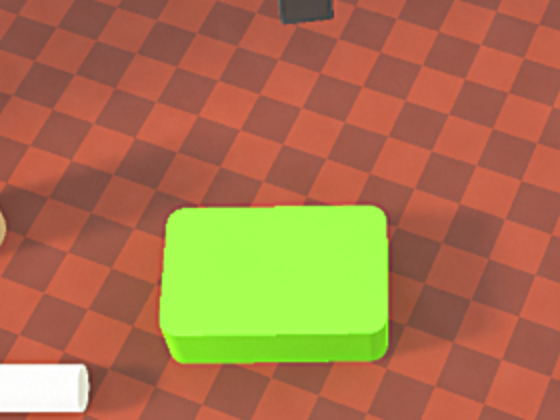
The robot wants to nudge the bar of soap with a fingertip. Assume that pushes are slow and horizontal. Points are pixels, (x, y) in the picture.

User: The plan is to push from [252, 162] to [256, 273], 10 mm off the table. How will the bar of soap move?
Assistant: It slides, and turns counterclockwise by about 15° (seen from above).
